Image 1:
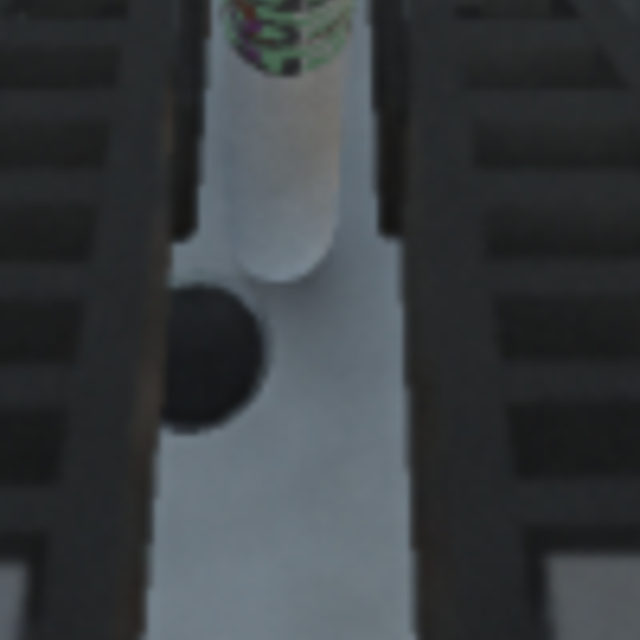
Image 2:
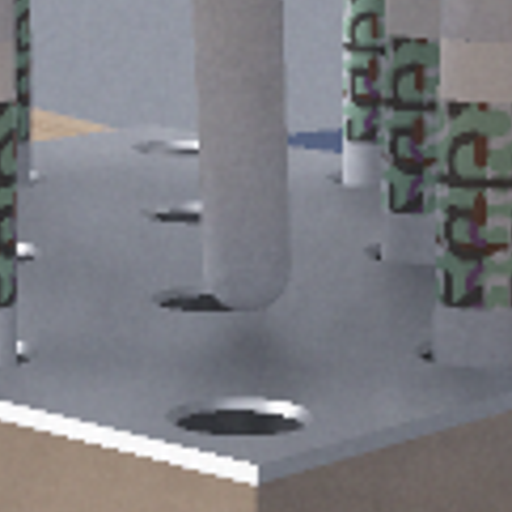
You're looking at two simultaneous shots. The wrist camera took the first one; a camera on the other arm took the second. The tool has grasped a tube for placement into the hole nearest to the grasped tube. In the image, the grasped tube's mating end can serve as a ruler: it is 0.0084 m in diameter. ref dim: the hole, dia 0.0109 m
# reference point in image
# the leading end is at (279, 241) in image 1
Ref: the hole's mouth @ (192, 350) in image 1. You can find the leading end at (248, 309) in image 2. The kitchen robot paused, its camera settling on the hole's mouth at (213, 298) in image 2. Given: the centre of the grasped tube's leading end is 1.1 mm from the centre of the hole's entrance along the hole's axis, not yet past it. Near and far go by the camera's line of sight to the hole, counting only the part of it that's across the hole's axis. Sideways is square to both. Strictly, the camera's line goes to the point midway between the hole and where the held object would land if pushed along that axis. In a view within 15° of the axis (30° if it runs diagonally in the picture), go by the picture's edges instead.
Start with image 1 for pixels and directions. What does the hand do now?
Tilt the tube's back end 5° to the left, pivoting on its leading end. Move the tube 8.8 mm to the left and 5.4 mm toward the viewer. Then guide it straight in.

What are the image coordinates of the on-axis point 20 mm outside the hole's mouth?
(164, 273)

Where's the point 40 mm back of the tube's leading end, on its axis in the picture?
(286, 56)

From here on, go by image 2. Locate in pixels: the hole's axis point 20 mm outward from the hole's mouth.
(214, 96)

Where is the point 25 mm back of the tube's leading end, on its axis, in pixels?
(239, 50)

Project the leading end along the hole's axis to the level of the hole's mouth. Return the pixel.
(248, 320)

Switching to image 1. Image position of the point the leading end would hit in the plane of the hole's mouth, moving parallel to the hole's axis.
(280, 245)
